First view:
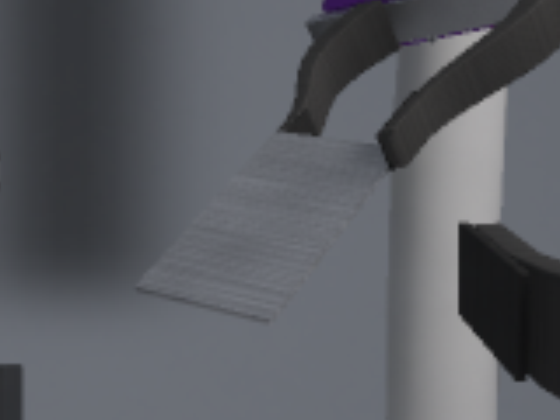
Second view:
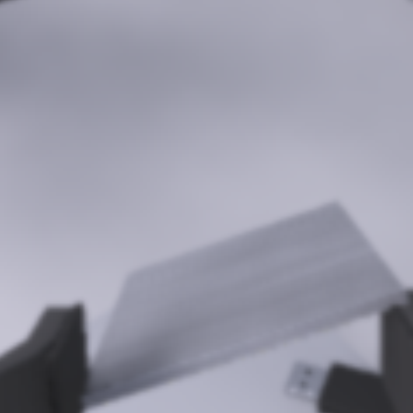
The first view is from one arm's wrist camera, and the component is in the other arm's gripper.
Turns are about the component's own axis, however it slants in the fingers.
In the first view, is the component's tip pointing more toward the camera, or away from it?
Toward
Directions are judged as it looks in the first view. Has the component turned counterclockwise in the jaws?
No
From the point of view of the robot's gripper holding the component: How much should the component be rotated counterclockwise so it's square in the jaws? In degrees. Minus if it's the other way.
-16
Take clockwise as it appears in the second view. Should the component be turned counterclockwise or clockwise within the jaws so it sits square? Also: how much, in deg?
Clockwise, 16 degrees
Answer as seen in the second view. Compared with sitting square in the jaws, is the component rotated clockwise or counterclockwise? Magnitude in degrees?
Counterclockwise, 16 degrees
